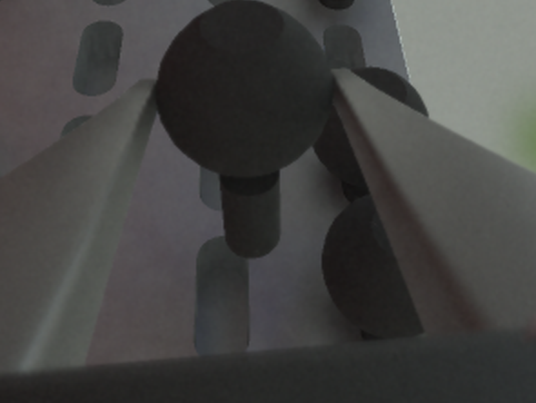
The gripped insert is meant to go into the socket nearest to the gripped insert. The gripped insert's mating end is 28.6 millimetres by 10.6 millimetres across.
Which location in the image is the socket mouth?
(222, 296)

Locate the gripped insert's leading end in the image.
(250, 199)

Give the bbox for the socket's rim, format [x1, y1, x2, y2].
[193, 236, 249, 365]

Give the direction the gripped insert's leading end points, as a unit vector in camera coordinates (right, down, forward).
[-0.02, 0.77, 0.64]

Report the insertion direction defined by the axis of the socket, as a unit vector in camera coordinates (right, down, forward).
[-0.09, 0.70, 0.71]

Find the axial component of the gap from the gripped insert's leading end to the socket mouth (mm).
29.9 mm

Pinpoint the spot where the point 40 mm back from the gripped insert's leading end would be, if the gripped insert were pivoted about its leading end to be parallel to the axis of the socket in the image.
(260, 64)

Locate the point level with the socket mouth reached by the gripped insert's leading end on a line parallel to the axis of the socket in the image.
(246, 270)

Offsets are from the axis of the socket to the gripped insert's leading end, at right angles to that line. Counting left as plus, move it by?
5.2 mm

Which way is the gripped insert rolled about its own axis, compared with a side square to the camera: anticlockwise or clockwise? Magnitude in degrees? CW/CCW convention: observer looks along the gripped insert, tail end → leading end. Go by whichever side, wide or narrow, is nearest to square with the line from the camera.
0.0°

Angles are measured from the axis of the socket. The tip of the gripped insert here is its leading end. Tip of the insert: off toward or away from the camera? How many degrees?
Toward, 5.9°

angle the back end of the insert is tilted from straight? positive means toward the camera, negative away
-5.9°

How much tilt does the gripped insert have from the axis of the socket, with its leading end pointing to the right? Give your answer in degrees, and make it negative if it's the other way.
4.0

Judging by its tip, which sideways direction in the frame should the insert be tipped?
Left

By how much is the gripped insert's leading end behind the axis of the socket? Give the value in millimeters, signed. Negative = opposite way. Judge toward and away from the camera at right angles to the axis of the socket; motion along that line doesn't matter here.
6.4

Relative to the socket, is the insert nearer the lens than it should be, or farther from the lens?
Farther
